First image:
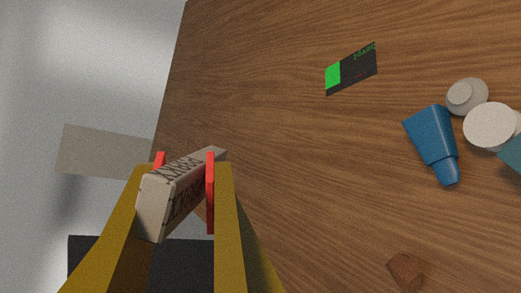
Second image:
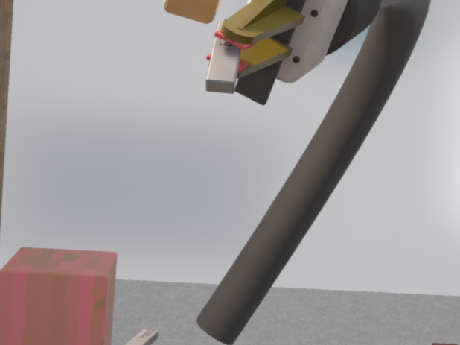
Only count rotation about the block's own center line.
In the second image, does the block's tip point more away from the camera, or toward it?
toward
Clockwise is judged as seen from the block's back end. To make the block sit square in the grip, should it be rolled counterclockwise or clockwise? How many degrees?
counterclockwise, 15.7°
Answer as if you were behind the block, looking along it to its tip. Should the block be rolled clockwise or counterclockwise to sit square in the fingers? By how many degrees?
counterclockwise, 15.7°
